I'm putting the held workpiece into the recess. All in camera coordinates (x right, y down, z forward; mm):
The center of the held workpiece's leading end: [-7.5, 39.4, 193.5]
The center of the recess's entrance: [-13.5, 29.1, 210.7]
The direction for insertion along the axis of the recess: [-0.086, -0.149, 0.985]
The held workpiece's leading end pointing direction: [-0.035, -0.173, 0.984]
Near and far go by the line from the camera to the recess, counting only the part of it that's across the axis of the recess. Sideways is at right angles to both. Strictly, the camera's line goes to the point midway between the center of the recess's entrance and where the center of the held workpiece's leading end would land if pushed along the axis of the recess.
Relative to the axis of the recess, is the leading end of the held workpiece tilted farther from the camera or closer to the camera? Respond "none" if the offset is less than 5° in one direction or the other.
none
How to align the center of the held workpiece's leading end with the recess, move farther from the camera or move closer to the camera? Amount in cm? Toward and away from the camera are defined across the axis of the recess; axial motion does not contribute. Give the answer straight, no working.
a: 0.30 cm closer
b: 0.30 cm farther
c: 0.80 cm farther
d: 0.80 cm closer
d
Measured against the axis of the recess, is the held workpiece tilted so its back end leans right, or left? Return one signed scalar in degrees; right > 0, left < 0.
-3
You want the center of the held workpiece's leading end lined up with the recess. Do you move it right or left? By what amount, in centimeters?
left, 0.36 cm
